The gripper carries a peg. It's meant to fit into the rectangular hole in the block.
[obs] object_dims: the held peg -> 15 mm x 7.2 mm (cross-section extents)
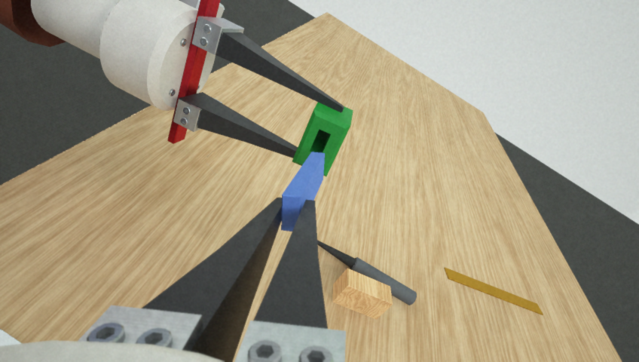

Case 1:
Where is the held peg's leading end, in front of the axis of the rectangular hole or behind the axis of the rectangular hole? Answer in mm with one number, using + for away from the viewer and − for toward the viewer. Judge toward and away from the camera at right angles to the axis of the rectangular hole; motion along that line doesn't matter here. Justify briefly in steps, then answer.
Tip at [317, 165], rectangular hole at [320, 142]
Gap along the axis ≈ 25.2 mm
Pushed straight in, it lands at [322, 149]
Its miss has a component of 5.5 px away from the viewer
Scale that way ≈ 1.55 px/mm
Offset = 5.5 / 1.55 = 3.5 mm
Final answer: 3.5
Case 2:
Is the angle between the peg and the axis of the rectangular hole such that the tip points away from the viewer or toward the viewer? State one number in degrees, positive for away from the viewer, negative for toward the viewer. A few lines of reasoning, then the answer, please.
If it were straight, the peg would be seen about 24° from end-on
It's seen about 19° from end-on
Its rear end leans 24 - 19 = 5° toward the viewer, so its tip points away from the viewer
Final answer: 5
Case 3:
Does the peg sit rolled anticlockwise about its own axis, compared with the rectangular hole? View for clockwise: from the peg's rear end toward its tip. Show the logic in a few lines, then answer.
Across its tip, its midline runs from [311, 165] to [324, 166]
Matched to the rectangular hole, that would run from [311, 162] to [323, 168]
So it's rolled about 20° anticlockwise
Final answer: yes
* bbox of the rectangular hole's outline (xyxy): [309, 129, 331, 156]
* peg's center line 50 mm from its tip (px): [298, 199]
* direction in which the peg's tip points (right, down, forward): [0.15, -0.32, 0.94]
